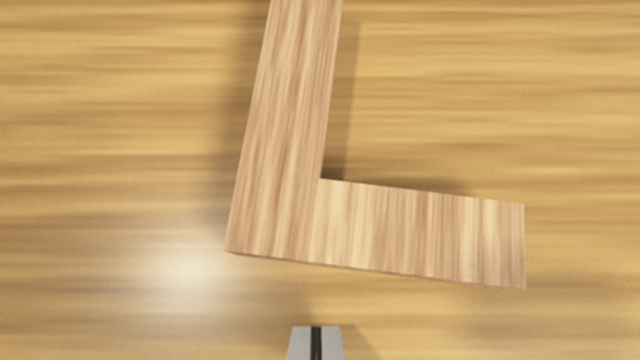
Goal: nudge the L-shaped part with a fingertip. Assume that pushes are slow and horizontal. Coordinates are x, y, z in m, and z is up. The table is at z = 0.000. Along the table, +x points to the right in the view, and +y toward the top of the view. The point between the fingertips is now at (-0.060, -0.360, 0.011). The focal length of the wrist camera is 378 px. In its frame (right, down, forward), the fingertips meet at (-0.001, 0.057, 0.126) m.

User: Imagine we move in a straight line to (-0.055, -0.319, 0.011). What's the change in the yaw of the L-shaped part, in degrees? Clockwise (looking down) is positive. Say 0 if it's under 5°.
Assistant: 0

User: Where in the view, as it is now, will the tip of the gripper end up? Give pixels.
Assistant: (331, 228)

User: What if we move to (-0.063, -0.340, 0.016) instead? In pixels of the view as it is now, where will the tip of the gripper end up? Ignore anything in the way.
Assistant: (306, 288)

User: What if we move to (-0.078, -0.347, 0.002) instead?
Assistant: (267, 310)

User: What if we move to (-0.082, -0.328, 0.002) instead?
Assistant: (258, 256)

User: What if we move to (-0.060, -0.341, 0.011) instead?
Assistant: (316, 292)

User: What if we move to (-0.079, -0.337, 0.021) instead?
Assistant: (259, 279)
